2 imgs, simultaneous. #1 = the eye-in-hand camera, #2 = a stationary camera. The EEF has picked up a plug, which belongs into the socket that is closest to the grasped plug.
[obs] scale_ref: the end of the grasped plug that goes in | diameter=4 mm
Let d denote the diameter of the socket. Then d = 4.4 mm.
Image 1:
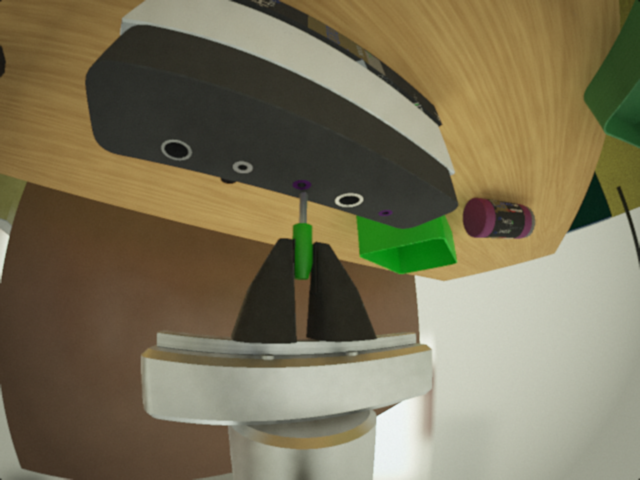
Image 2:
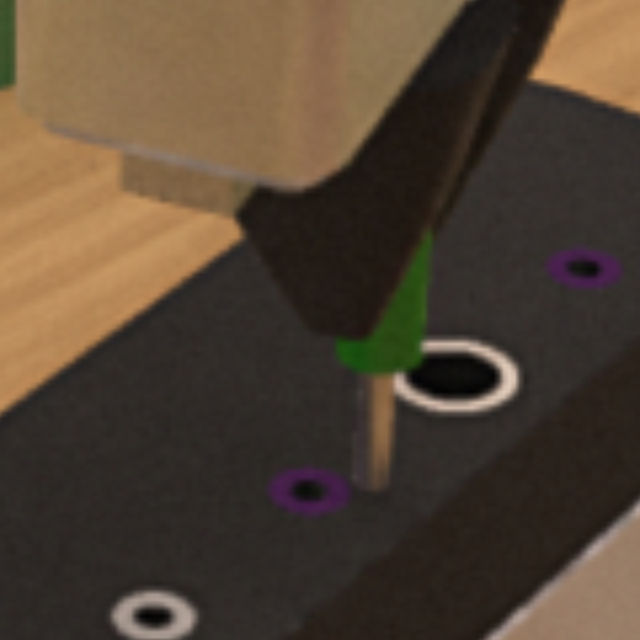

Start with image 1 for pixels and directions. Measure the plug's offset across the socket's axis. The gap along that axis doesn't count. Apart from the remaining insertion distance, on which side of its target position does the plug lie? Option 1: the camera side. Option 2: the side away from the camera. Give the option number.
2
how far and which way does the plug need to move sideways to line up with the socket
0.9 mm left
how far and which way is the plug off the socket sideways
0.9 mm right
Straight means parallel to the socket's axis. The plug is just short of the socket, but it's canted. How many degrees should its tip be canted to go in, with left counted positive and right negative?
+2°
